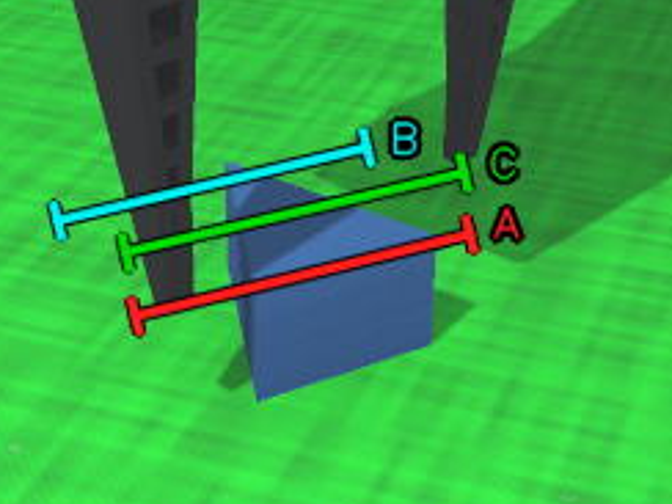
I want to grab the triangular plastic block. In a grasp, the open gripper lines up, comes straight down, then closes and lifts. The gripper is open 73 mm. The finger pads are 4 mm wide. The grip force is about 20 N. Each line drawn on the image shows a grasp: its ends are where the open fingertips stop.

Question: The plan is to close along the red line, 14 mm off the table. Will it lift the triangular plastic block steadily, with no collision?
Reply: Yes
